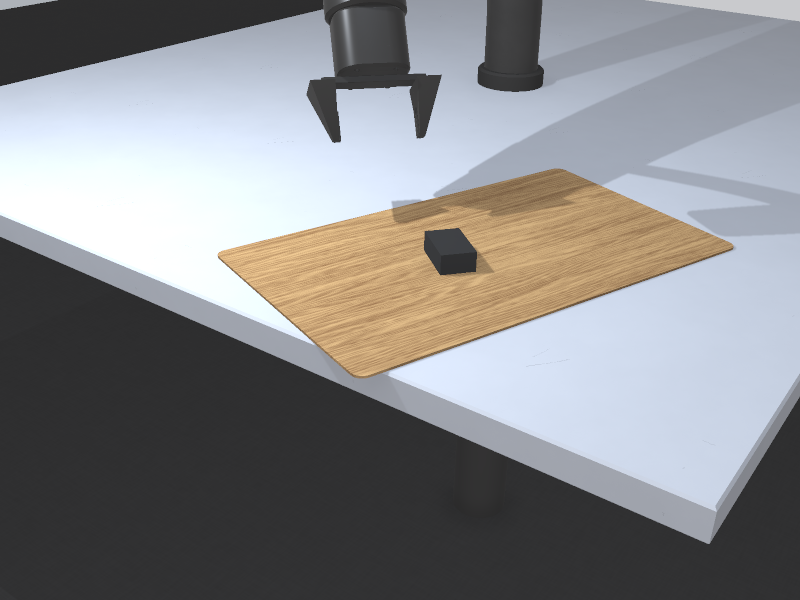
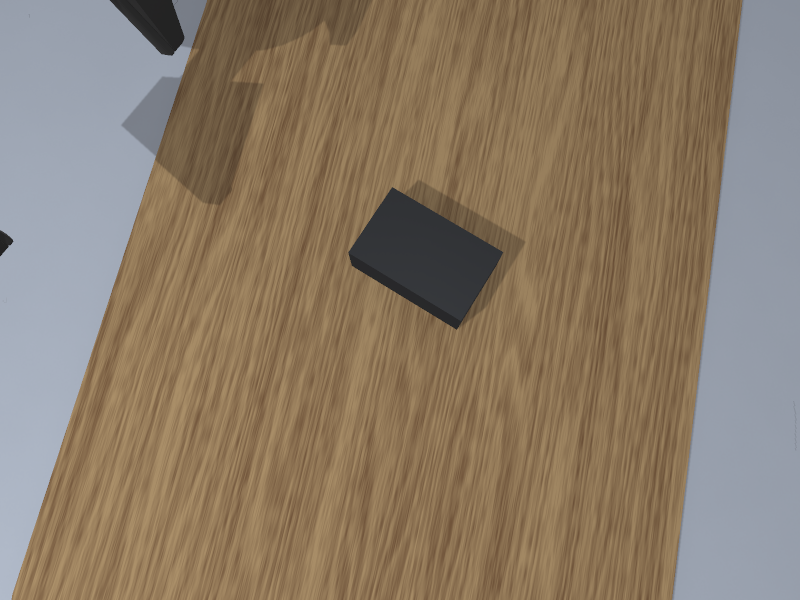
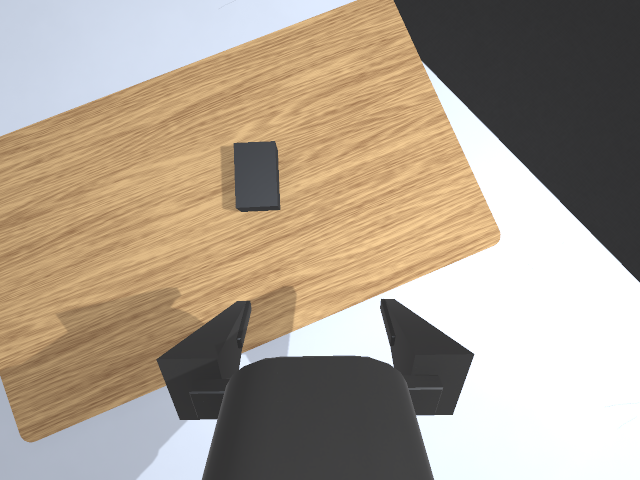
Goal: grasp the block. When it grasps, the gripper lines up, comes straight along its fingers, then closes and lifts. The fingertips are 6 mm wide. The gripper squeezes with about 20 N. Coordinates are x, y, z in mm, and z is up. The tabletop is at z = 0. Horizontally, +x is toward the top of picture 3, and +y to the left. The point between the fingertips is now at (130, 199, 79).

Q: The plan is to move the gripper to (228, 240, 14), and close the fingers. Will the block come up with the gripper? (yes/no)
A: yes
